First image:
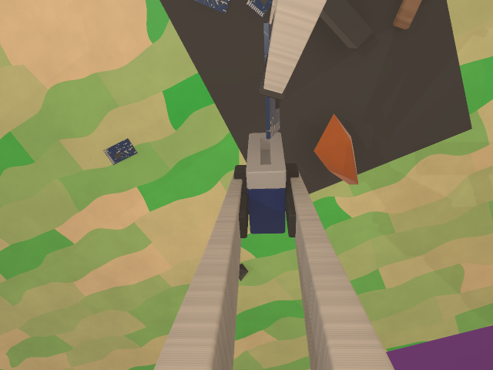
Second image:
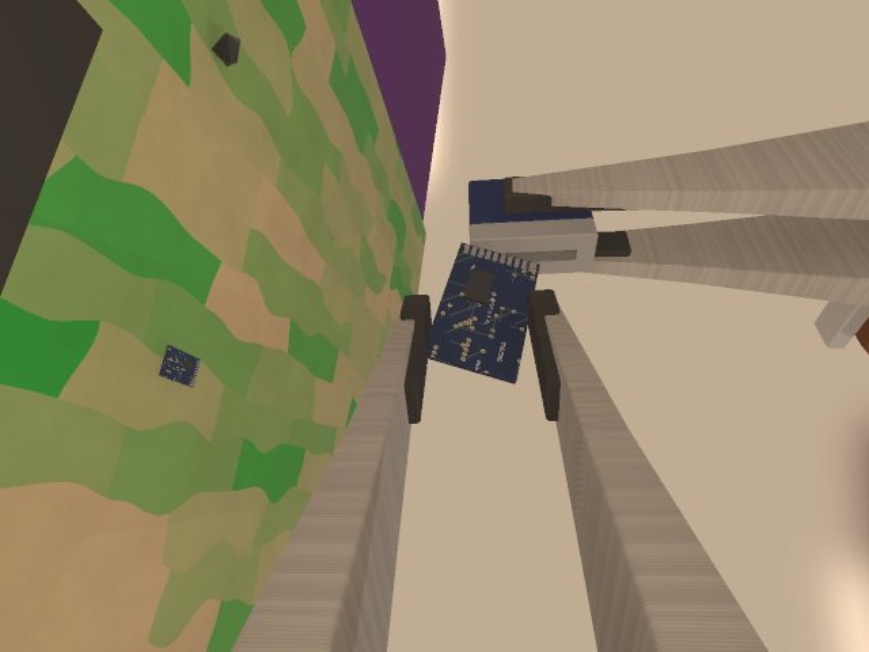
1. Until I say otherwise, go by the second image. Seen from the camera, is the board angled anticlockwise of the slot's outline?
No

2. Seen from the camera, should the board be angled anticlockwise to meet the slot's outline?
Yes

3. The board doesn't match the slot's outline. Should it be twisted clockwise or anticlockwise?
anticlockwise

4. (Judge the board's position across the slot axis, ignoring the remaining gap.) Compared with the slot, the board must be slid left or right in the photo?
Right

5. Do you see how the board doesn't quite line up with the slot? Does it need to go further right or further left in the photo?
It needs to go further right.

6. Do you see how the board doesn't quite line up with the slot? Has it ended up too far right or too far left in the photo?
It's ended up too far left.

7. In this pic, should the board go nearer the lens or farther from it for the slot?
Farther

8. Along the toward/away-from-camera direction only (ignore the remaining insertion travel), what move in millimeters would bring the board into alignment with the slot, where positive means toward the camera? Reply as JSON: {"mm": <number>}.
{"mm": -5}

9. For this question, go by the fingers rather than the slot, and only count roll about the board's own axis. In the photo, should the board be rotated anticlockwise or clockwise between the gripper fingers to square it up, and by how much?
It should be rotated 12° anticlockwise between the fingers.

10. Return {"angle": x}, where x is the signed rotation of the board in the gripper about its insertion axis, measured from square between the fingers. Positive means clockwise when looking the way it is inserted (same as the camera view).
{"angle": 12}

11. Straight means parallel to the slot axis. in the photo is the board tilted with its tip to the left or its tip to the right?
right
